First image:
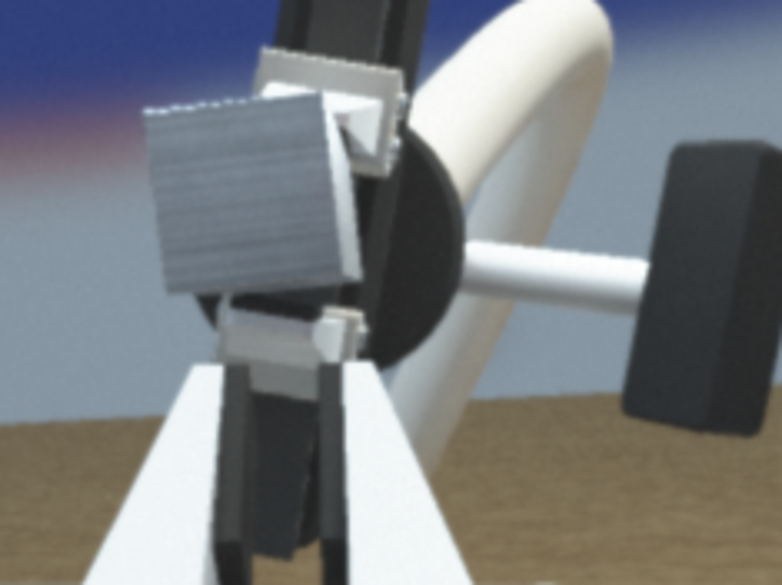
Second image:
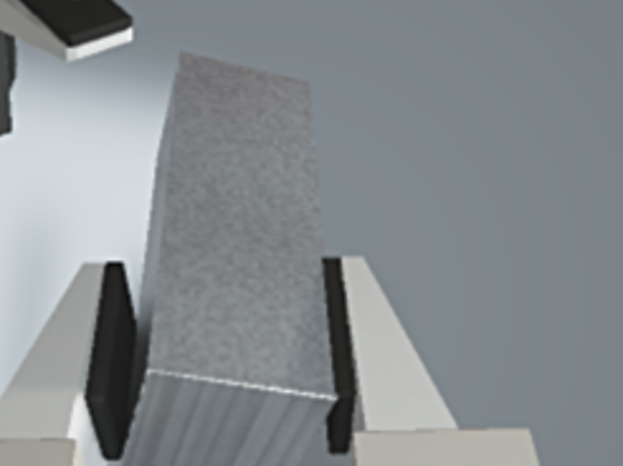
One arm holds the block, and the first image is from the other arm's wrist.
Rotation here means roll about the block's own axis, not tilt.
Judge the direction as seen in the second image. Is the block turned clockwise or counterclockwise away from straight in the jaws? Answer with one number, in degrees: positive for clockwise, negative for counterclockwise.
+16
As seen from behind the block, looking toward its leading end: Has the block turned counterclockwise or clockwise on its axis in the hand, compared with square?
Clockwise
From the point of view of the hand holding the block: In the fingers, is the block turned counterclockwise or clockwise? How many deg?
Clockwise, 16°
